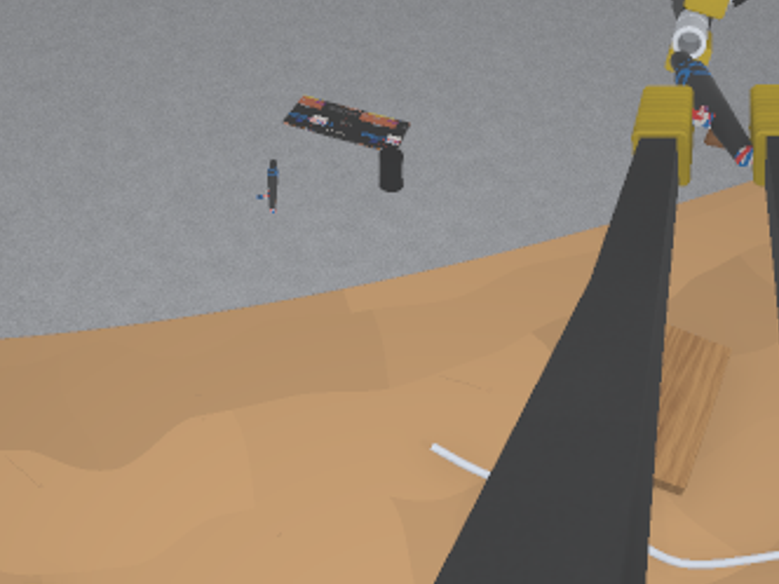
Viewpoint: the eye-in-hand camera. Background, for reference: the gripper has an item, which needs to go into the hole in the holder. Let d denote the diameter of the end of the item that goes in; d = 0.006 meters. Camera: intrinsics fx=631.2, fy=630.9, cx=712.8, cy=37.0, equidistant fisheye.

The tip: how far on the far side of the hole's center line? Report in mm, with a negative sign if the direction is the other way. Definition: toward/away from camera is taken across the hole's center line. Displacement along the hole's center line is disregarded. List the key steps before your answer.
Tip at (680, 60), hole at (689, 43)
Gap along the axis ≈ 5.7 mm
Pushed straight in, it lands at (681, 53)
Its miss has a component of 11.6 px further from the camera
Scale that way ≈ 3.43 px/mm
Offset = 11.6 / 3.43 = 3.4 mm
So: +3.4
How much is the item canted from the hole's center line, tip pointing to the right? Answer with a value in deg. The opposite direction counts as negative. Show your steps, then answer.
Tip at (680, 60)
50 mm back along its center line: (740, 147)
If it were straight, that would be at (664, 138)
The difference has a component of 76.8 px to the right
At about 5.05 px/mm, that's 76.8 / 5.05 = 15.2 mm
Its back end leans asin(15.2 / 50) = 18° that way, so its tip points to the left
So: -18
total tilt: 18°
